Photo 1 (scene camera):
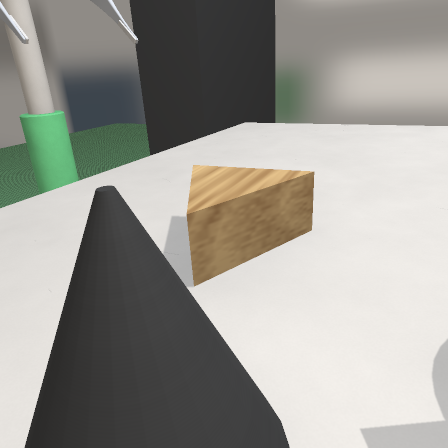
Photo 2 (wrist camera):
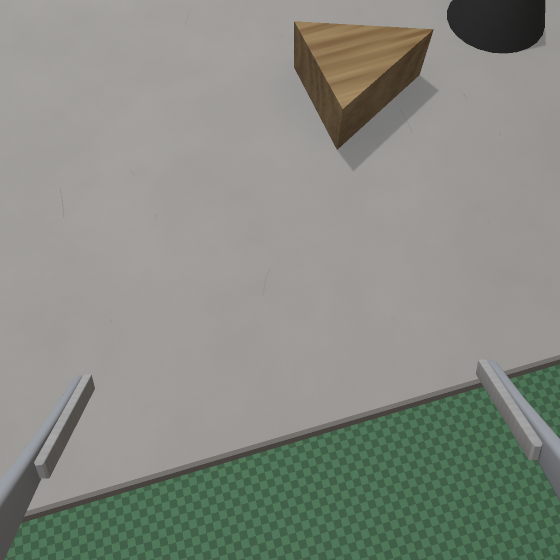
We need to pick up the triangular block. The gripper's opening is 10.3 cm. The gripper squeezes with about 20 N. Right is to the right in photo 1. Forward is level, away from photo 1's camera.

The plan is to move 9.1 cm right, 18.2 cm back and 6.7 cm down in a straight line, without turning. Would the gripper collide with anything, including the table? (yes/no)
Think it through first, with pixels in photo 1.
Path of the gripper's tip: [87, 41] to [167, 154]
Height above the table: 11.9 cm to 5.2 cm
Nothing is in the way.
Answer: no
